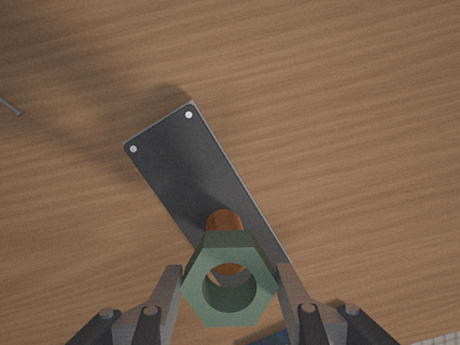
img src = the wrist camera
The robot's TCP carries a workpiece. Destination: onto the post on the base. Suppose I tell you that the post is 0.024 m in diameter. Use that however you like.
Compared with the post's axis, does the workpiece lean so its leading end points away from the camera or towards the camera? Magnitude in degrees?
away, 4°
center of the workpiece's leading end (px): (229, 265)
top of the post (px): (229, 256)
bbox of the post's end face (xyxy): [209, 238, 249, 274]
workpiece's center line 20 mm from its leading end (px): (229, 287)
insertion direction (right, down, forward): [-0.09, -0.24, 0.97]
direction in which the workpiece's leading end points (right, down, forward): [-0.01, -0.19, 0.98]
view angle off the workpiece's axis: 28°
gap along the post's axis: 8.8 mm
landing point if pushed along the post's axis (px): (227, 256)
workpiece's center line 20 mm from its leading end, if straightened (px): (233, 290)
